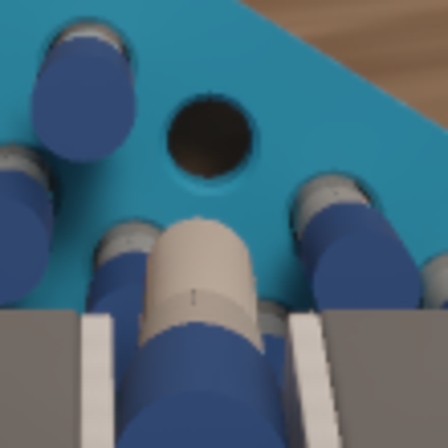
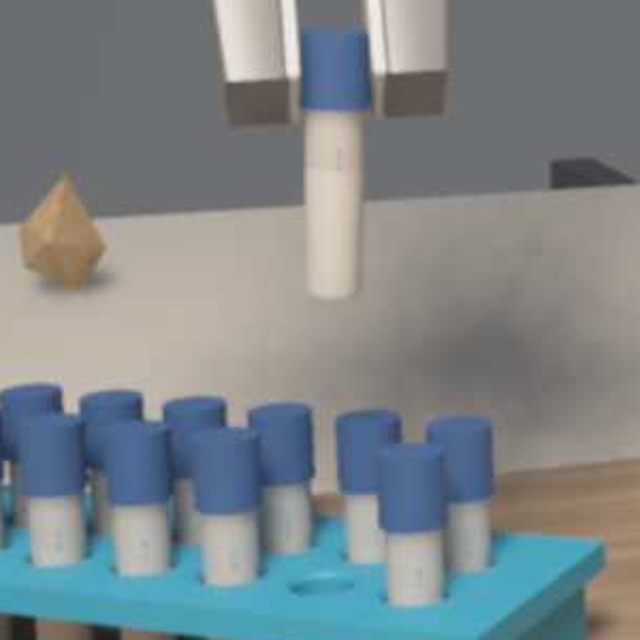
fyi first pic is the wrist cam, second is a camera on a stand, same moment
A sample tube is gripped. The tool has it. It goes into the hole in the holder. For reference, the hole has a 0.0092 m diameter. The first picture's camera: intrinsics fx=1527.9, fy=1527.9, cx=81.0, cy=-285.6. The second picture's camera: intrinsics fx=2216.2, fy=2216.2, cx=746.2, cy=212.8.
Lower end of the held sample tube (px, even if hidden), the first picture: (199,268)
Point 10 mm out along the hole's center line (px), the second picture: (319,516)
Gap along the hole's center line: 43 mm
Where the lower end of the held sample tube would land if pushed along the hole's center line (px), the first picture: (176,143)
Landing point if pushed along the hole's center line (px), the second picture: (347,581)
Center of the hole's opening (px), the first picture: (210,144)

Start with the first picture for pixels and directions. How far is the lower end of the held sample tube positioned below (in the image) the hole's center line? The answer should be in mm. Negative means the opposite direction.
0
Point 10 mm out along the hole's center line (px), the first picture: (216,167)

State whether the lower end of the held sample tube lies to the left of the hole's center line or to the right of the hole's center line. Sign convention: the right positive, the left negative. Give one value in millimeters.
-3

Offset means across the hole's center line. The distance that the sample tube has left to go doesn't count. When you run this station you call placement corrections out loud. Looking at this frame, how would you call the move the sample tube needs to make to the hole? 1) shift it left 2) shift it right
2
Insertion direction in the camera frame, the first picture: [0.02, 0.05, 1.00]
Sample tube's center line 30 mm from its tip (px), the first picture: (200,428)
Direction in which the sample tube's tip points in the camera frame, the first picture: [0.07, 0.05, 1.00]
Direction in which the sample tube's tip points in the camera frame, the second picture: [-0.04, 0.99, 0.15]
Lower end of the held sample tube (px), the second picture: (333,293)
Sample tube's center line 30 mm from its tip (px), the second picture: (335,83)

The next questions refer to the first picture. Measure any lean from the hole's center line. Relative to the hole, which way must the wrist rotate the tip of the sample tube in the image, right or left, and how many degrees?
Left, 3.0 degrees
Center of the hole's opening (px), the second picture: (322,583)
